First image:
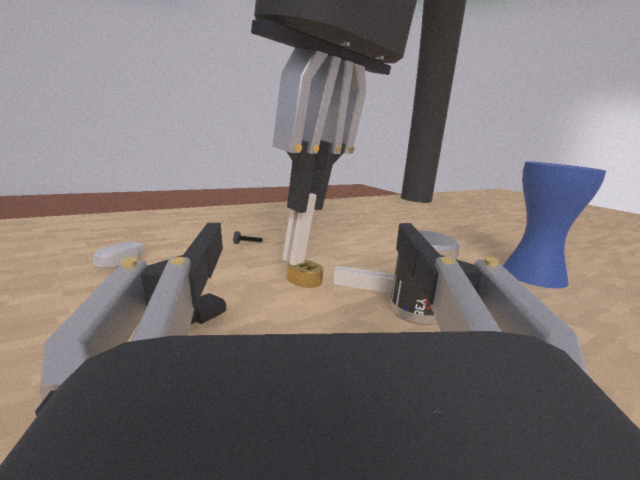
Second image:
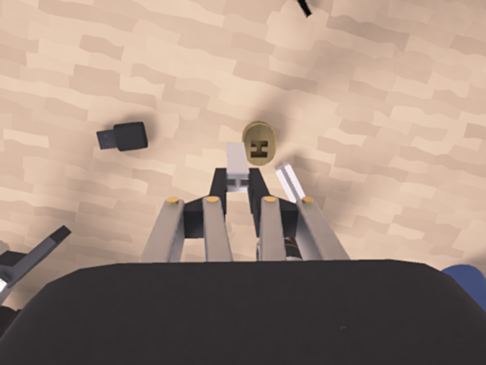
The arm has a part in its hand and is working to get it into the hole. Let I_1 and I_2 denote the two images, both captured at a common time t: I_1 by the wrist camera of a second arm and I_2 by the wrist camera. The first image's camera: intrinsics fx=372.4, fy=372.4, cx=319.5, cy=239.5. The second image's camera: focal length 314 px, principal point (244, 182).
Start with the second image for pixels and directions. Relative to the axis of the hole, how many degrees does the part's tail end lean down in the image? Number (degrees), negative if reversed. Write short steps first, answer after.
Tip at (234, 150)
50 mm back along its center line: (237, 182)
If it were straight, that would be at (237, 170)
The difference has a component of 12.2 px down in the image
At about 1.98 px/mm, that's 12.2 / 1.98 = 6.2 mm
Its tail end leans asin(6.2 / 50) = 7° that way, so its tip points up in the image
Answer: 7
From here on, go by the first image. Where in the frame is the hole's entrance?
(308, 266)
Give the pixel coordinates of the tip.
(293, 261)
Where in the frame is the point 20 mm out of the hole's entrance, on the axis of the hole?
(310, 240)
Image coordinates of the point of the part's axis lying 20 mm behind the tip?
(297, 235)
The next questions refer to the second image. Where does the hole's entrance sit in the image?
(259, 149)
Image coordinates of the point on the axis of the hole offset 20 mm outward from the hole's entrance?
(262, 155)
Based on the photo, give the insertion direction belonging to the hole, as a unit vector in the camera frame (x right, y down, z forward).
[-0.05, -0.30, 0.95]
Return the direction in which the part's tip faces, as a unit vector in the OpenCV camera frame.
[-0.06, -0.41, 0.91]
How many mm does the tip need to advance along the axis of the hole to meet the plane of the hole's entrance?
7.5 mm
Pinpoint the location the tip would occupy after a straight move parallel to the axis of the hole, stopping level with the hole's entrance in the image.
(234, 147)
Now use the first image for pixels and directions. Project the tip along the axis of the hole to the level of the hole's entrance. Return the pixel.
(292, 271)
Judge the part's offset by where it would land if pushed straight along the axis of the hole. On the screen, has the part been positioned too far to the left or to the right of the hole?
It has been positioned too far to the left.
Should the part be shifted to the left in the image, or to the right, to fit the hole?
It should be shifted to the right.
